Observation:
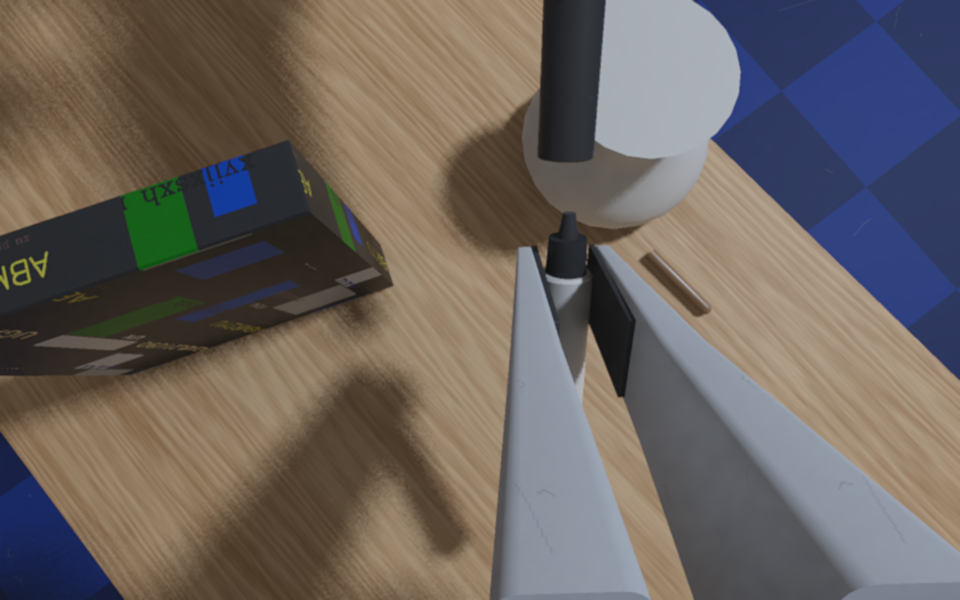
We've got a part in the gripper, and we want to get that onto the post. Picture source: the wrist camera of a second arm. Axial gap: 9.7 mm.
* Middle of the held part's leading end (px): [565, 158]
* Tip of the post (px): [569, 213]
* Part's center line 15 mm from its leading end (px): [569, 83]
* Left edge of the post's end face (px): [562, 212]
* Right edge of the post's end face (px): [575, 213]
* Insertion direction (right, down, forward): [0.01, 0.91, 0.41]
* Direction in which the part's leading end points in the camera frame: [0.01, 0.91, 0.41]
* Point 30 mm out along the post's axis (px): [579, 54]
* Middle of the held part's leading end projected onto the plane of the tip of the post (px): [562, 202]
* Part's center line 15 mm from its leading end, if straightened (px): [569, 83]
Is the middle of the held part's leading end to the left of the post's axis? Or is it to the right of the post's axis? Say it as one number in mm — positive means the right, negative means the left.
-1.6
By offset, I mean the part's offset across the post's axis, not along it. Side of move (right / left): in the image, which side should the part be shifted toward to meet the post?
Right
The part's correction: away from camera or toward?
Toward the camera.
